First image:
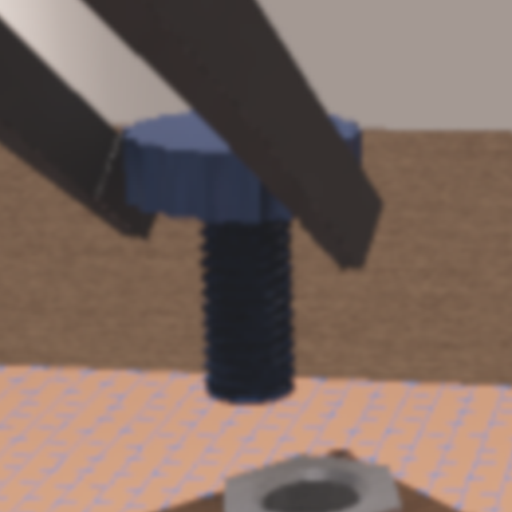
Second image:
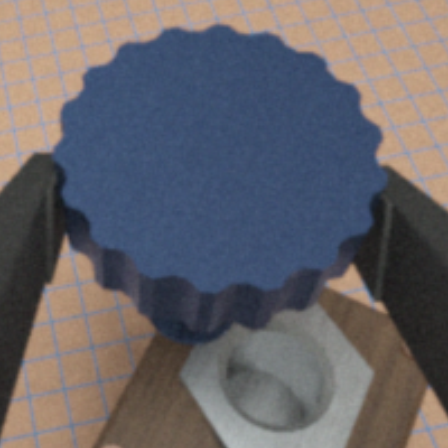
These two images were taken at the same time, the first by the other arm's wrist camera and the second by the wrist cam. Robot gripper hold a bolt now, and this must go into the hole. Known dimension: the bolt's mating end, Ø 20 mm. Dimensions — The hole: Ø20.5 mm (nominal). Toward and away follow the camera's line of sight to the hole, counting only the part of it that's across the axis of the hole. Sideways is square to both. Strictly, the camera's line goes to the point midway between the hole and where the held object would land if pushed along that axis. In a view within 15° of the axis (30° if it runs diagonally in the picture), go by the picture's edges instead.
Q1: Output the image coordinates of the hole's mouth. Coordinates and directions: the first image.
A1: (310, 491)

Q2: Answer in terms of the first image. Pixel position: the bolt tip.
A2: (250, 391)

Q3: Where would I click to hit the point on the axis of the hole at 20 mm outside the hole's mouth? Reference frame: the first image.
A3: (305, 401)

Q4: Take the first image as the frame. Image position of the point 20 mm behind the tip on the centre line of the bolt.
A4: (247, 301)

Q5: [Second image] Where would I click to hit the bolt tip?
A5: (190, 301)

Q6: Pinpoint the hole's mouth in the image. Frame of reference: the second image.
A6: (275, 373)

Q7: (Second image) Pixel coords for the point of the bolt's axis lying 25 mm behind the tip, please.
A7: (199, 244)

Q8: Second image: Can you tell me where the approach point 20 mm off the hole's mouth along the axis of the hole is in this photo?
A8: (290, 341)

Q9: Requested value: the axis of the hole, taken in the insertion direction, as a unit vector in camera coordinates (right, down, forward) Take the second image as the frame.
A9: [0.10, 0.54, 0.84]

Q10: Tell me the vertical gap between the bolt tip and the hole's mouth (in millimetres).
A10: 16

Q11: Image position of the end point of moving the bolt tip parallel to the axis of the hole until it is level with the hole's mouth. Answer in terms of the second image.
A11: (186, 329)

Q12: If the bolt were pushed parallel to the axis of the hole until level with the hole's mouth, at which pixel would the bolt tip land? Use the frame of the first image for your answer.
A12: (254, 461)

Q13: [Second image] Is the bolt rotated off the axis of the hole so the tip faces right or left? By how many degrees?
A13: 0 degrees

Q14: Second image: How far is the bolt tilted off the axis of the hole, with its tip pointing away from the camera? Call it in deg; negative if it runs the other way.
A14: -2

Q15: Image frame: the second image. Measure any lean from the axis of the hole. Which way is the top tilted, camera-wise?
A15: Away from the camera.

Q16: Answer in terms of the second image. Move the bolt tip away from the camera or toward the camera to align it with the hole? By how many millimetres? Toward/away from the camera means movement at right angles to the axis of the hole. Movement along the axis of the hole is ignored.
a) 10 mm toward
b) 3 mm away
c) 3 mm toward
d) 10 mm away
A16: c

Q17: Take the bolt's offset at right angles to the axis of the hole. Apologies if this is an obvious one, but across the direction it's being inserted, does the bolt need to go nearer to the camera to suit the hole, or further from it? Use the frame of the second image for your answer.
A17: nearer

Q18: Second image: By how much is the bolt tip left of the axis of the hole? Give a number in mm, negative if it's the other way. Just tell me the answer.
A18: 21

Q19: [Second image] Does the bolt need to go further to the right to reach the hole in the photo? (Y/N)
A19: Y

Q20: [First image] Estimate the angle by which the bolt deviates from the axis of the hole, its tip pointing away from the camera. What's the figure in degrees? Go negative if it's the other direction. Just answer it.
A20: -1
